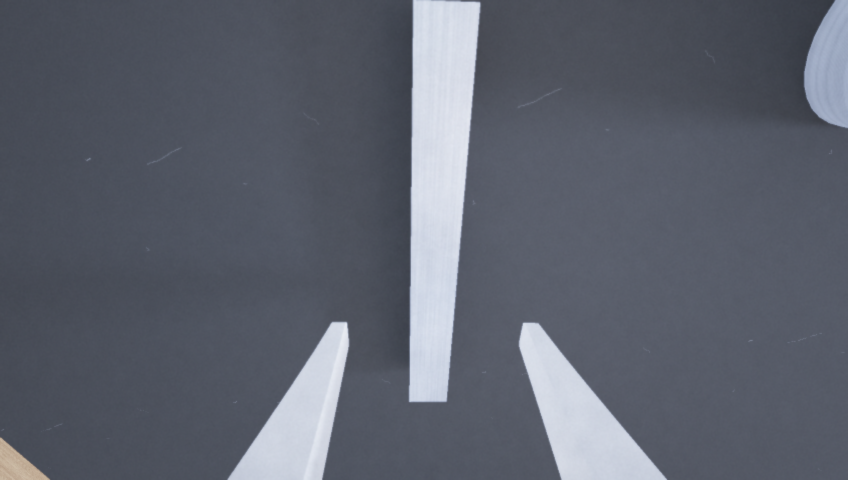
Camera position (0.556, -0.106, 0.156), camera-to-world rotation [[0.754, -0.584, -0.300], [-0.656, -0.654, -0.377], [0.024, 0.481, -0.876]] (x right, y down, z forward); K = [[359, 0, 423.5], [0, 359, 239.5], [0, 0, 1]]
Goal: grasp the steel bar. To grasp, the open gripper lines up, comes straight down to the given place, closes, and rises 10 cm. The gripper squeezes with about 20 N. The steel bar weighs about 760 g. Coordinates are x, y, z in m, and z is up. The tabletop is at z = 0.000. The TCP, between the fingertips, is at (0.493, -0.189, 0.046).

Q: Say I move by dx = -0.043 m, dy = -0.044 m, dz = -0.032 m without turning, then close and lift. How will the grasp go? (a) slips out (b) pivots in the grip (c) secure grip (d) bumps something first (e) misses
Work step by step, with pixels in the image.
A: Open fingertips: (360, 373) and (485, 373)
Their height above the table: 0.014 m
Way in: clear.
The fingers overlap it by 0.012 m from their tips.
Width at the pads: 0.019 m
Once gripped, the pads press on it head-on.
Weight: about 760 g
Center of mass: (433, 244), 0.084 m horizontally from the middle of where it's gripped
That's more twist than the pads can resist.
Answer: b
